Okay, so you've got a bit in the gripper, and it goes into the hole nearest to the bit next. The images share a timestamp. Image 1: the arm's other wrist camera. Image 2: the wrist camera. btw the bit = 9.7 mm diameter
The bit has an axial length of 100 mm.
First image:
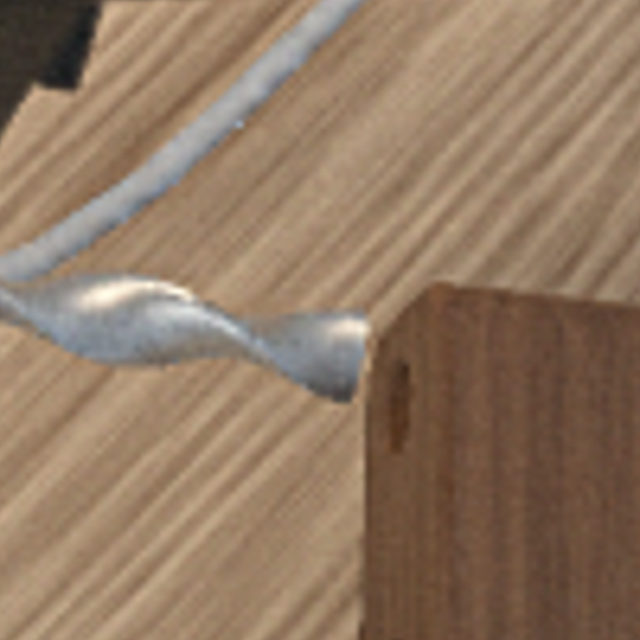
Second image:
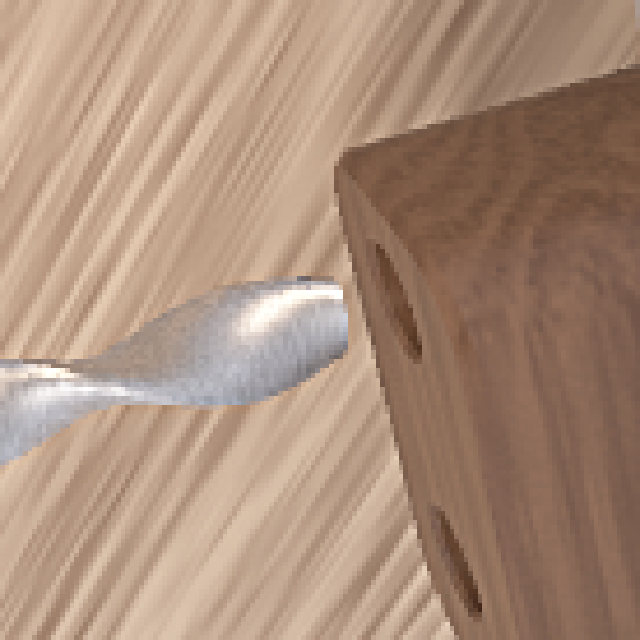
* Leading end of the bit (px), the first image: (356, 358)
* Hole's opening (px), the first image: (396, 407)
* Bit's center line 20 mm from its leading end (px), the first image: (168, 327)
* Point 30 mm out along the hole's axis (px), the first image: (116, 383)
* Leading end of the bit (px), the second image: (336, 317)
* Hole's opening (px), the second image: (393, 299)
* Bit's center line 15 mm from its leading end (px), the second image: (155, 367)
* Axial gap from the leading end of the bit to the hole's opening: 6 mm
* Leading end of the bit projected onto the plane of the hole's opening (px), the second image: (408, 298)
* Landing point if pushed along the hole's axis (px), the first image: (409, 363)

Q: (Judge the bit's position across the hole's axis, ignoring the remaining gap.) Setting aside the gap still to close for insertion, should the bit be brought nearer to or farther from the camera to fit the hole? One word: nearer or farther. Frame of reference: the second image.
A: farther

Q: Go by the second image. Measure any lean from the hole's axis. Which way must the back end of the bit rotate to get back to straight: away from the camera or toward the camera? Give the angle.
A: Away from the camera, 5°

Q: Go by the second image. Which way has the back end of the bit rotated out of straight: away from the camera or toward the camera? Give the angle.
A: Toward the camera, 5°

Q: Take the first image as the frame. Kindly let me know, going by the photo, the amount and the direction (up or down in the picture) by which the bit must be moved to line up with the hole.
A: Down, 5 mm
